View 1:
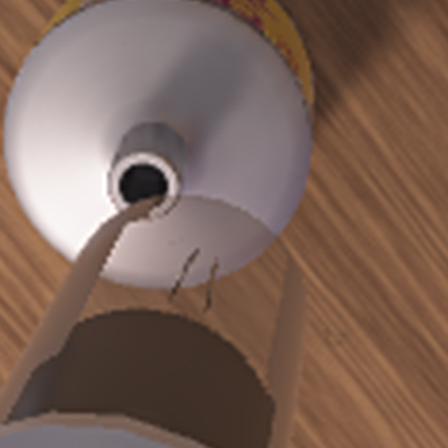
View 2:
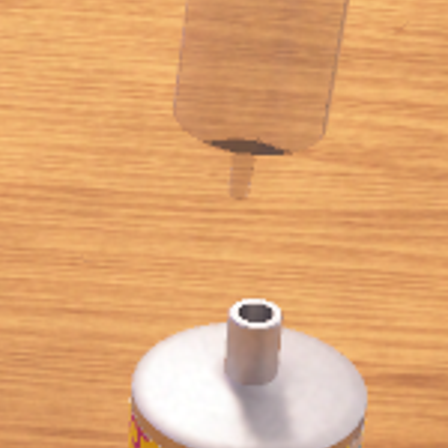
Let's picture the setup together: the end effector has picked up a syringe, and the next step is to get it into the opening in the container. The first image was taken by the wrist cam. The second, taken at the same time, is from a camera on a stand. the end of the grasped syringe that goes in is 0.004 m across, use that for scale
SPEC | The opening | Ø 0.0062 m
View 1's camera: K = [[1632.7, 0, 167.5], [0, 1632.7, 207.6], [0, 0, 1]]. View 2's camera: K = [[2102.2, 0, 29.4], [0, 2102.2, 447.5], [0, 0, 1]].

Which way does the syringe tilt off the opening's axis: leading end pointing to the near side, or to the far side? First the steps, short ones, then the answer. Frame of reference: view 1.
If it were straight, the syringe would be seen about 23° from end-on
It's seen about 21° from end-on
Its tail end leans 23 - 21 = 2° to the near side, so its leading end points to the far side
So: far side
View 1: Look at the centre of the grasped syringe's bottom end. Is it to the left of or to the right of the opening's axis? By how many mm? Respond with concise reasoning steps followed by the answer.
Leading end at (202, 263), opening at (143, 186)
Gap along the axis ≈ 27.5 mm
Pushed straight in, it lands at (218, 178)
Its miss has a component of 70.7 px right
Scale that way ≈ 8.22 px/mm
Offset = 70.7 / 8.22 = 8.6 mm
So: right, 8.6 mm
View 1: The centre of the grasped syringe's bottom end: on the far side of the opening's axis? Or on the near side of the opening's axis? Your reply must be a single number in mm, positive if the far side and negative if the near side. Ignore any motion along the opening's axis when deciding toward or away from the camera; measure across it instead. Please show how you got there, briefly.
View 1: leading end at (202, 263), opening at (143, 186)
View 2: leading end at (238, 194), opening at (255, 312)
Let g be the gap along the axis, d the offset away from view 1's camera, and s the offset to the right in view 1
s ≈ 8.6 mm
In view 1 it looks 5.9 mm out along the axis: 0.35 g + 0.94 d - 0.06 s = 5.9
In view 2 it looks 18.3 mm out along the axis: 0.83 g + 0.43 d - 0.36 s = 18.3
Solving: g = 27.6 mm, d = -3.4 mm
So: -3.4
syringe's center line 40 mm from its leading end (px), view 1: (146, 426)
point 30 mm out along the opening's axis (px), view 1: (113, 281)
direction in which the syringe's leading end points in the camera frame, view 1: [0.14, -0.30, 0.94]
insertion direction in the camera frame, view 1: [0.09, -0.35, 0.93]
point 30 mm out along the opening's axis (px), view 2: (269, 156)
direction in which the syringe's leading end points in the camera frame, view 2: [-0.07, 0.79, 0.61]
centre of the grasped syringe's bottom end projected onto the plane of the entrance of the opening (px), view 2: (226, 338)
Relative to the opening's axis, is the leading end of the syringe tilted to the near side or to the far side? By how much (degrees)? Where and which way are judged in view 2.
near side, 1°
